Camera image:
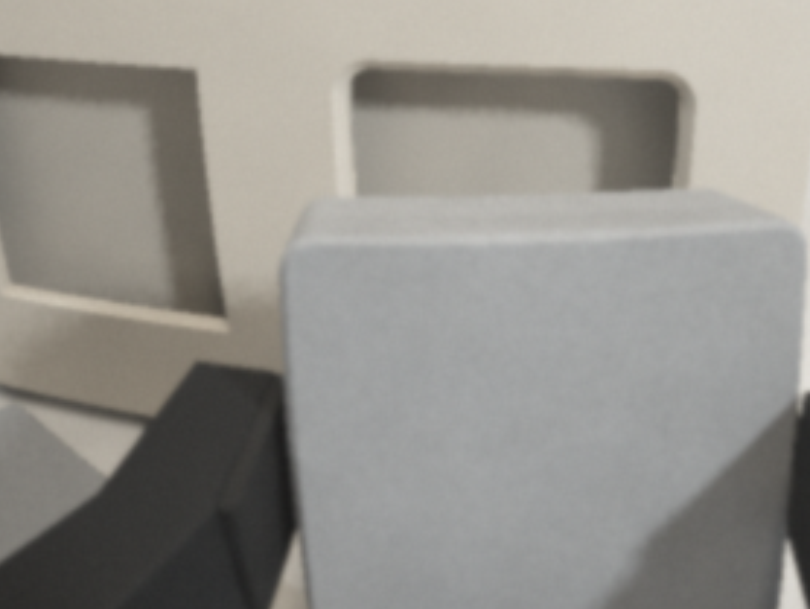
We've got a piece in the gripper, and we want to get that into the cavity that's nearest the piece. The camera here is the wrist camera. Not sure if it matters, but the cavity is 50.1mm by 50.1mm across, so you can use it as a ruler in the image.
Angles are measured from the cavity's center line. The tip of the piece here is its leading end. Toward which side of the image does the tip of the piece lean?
Left

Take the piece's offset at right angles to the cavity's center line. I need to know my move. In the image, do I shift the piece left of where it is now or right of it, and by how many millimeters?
Left of it, 4 mm

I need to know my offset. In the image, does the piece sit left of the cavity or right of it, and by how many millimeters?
Right of it, 4 mm

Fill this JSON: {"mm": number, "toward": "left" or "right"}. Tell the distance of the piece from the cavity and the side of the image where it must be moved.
{"mm": 4, "toward": "left"}

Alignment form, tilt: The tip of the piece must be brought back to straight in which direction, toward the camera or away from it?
The tip must be brought back 17° toward the camera.

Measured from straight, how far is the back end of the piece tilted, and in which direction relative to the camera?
17°, toward the camera

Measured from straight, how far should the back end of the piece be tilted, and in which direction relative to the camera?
17°, away from the camera
